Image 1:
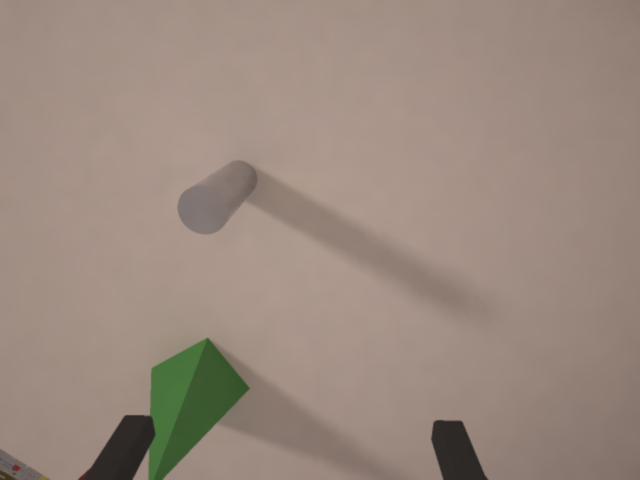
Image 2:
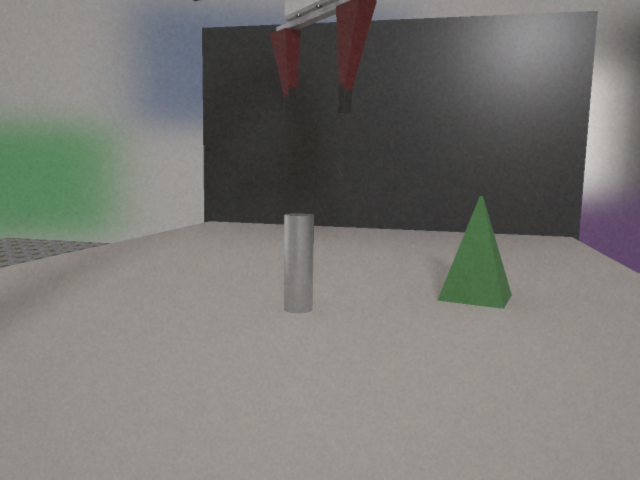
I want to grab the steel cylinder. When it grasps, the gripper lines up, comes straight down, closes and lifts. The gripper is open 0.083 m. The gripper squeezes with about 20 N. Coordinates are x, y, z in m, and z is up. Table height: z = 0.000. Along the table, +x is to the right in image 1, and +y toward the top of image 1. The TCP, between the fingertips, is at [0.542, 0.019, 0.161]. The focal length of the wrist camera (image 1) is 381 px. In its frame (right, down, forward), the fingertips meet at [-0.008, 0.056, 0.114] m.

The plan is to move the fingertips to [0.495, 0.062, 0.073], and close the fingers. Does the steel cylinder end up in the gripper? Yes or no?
Yes
